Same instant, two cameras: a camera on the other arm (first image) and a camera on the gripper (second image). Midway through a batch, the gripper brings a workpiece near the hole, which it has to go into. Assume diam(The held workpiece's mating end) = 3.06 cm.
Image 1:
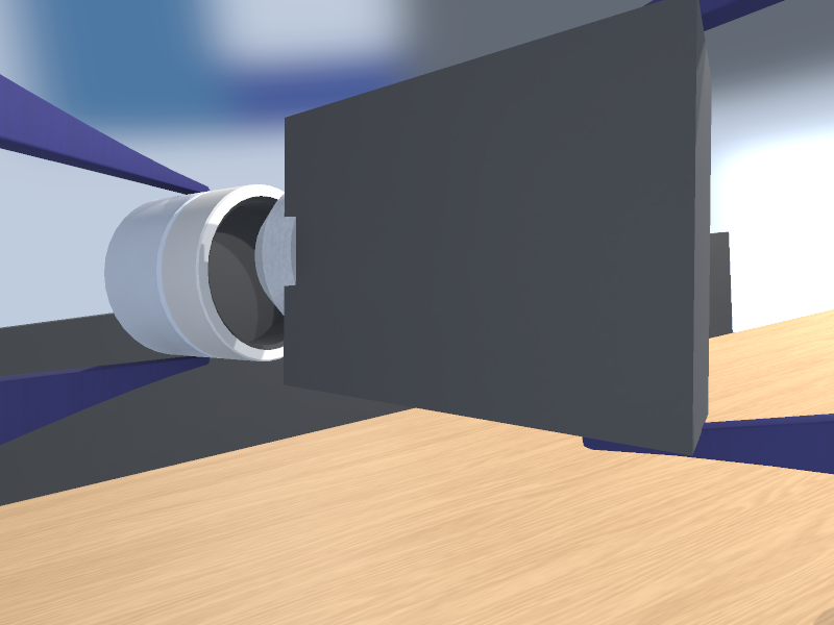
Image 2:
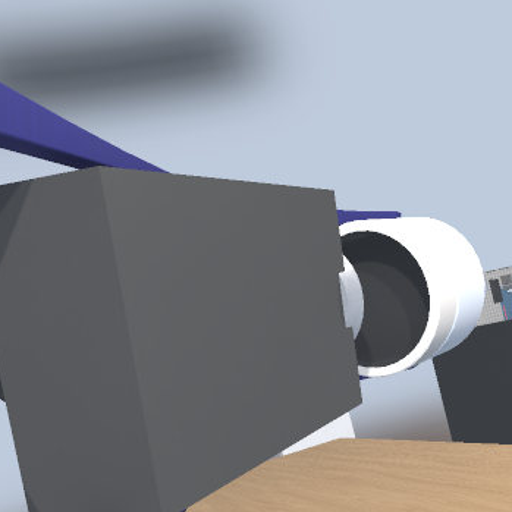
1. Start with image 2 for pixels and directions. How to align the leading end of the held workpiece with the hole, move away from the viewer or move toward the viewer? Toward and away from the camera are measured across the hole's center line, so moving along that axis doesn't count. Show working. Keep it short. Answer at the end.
Image 2: leading end at [322, 297], hole at [367, 300]
Image 1: leading end at [293, 259], hole at [270, 273]
Let g be the gap along the axis, d the offset away from image 2's camera, and s the offset downward in image 2
s ≈ -3.1 mm
In image 2 it looks 10.6 mm out along the axis: 0.49 g + 0.87 d + 0.01 s = 10.6
In image 1 it looks 4.9 mm out along the axis: 0.71 g - 0.7 d + 0.03 s = 4.9
Solving: g = 12.3 mm, d = 5.3 mm
Final answer: toward
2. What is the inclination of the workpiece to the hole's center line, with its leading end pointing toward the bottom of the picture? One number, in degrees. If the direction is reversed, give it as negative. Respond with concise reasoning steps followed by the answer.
Leading end at [322, 297]
50 mm back along its center line: [184, 328]
If it were straight, that would be at [186, 327]
The difference has a component of 0.1 px toward the bottom of the picture
At about 5.18 px/mm, that's 0.1 / 5.18 = 0.0 mm
Its tail end leans asin(0.0 / 50) = 0° that way
Final answer: 0
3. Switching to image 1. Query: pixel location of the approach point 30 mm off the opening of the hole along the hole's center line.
[374, 269]
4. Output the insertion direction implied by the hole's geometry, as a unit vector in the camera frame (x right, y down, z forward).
[-0.85, -0.01, 0.52]
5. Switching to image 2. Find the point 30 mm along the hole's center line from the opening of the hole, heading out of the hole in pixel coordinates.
[304, 315]
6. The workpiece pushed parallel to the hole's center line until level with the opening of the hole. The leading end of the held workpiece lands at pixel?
[347, 292]
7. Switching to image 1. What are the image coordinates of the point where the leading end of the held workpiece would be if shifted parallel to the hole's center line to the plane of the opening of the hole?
[253, 261]
